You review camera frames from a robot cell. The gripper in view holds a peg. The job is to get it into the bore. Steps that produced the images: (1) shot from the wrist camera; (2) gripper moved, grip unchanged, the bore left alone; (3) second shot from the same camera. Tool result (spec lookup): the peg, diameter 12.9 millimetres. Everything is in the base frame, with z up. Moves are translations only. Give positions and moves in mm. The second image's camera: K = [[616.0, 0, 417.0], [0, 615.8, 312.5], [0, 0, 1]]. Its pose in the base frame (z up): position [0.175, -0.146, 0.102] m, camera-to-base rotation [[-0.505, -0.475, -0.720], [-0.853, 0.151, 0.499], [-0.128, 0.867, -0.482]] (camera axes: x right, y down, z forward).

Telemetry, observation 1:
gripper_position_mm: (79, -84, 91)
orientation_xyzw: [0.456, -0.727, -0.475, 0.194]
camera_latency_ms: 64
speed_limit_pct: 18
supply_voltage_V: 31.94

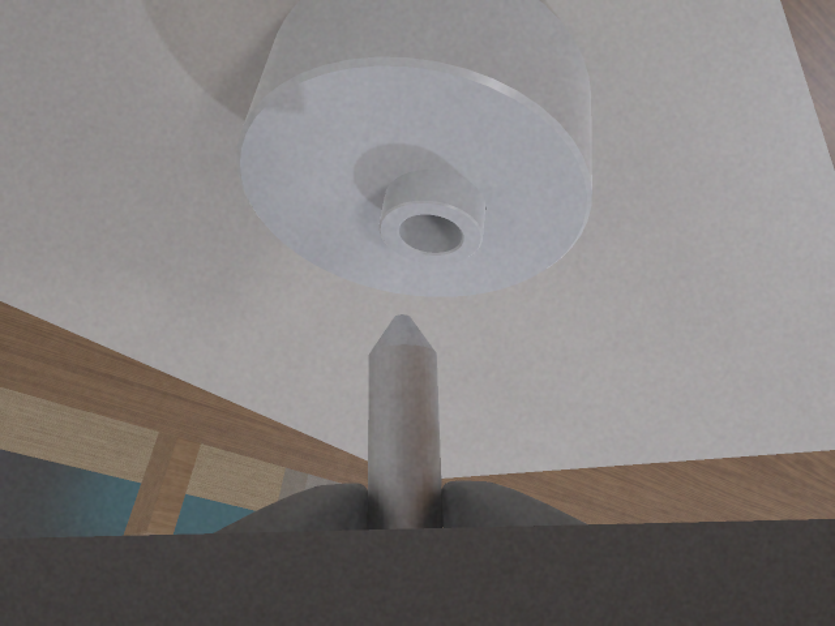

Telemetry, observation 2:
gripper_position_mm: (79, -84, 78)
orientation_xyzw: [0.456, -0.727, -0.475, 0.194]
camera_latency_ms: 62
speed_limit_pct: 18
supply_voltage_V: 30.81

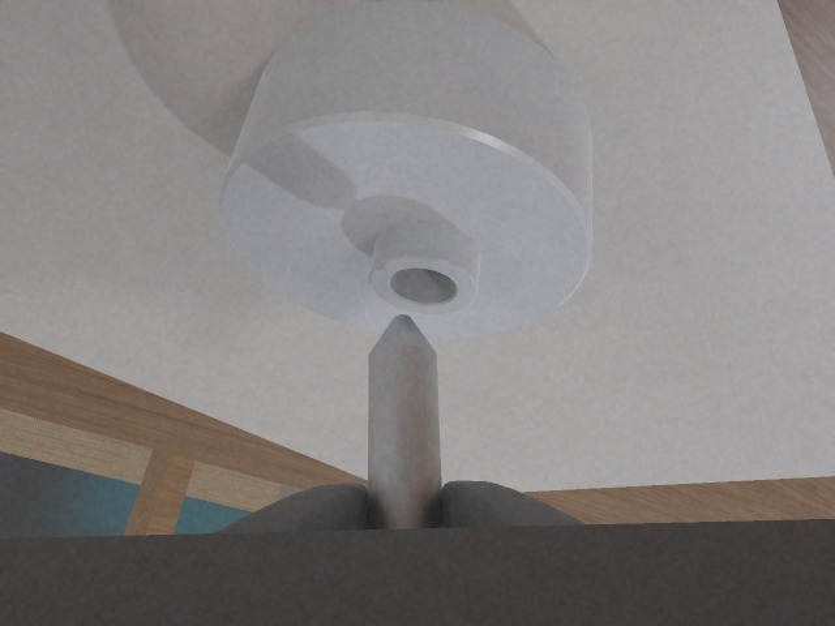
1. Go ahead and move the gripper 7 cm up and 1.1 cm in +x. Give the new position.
(90, -84, 148)
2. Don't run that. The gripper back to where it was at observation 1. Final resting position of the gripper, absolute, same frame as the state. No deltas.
(79, -84, 91)
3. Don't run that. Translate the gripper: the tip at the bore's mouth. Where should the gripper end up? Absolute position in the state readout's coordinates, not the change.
(77, -86, 70)
